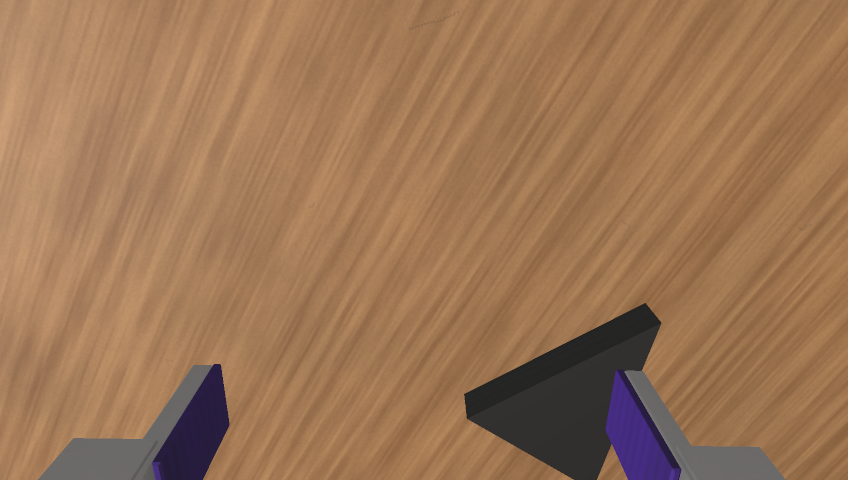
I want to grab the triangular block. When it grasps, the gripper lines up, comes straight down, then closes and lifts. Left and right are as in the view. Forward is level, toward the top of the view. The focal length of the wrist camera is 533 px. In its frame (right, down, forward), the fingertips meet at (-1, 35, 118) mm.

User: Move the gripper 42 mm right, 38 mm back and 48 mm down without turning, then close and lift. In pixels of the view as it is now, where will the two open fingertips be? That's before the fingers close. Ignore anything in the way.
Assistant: (418, 397) and (674, 401)

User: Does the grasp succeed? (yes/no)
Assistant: yes

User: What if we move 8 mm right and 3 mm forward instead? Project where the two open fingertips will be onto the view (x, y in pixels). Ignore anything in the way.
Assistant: (258, 381) and (646, 387)

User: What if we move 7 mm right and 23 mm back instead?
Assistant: (269, 474) and (627, 478)

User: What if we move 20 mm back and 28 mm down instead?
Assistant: (269, 391) and (568, 395)

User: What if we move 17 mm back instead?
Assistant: (235, 453) and (600, 458)

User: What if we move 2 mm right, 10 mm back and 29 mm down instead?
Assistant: (273, 358) and (578, 362)

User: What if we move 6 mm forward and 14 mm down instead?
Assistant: (242, 336) and (594, 341)

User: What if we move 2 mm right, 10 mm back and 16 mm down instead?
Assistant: (261, 385) and (592, 389)
